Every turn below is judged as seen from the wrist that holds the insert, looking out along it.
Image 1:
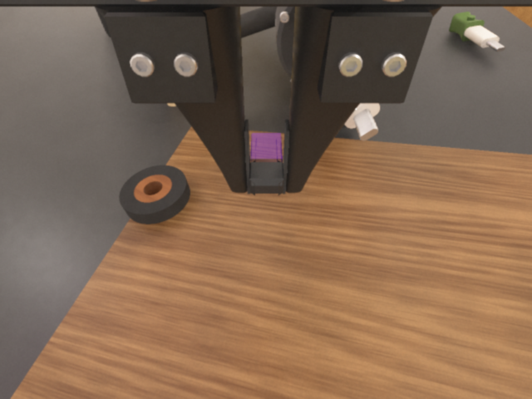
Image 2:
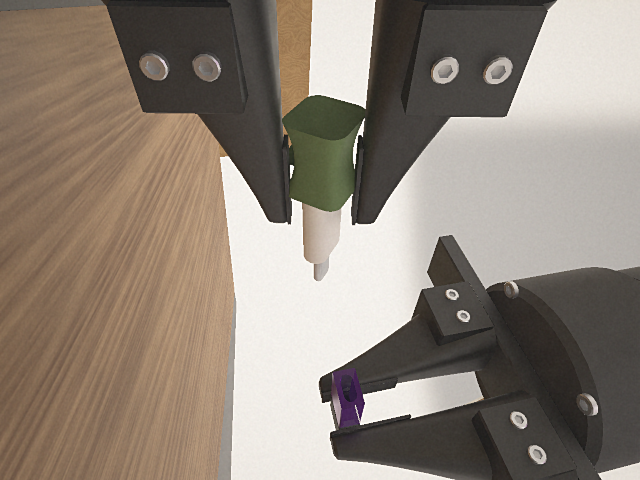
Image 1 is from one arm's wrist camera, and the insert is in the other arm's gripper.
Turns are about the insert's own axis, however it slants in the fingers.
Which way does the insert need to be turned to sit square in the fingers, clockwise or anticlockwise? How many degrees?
28.1° anticlockwise

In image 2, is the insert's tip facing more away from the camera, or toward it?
away
